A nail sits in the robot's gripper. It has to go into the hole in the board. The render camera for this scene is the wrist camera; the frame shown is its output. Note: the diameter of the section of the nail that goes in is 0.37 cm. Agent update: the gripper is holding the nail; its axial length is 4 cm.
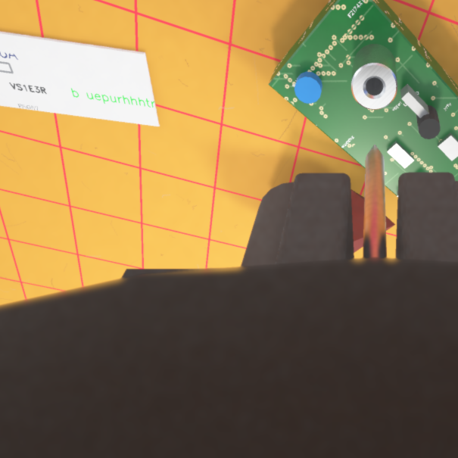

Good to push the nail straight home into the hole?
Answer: Yes. It's lined up and straight, so guide it straight in.
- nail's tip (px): [374, 145]
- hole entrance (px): [374, 87]
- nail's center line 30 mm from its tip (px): [374, 238]
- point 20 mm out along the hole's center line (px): [374, 123]
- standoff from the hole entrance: 31 mm
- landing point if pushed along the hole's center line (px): [374, 86]
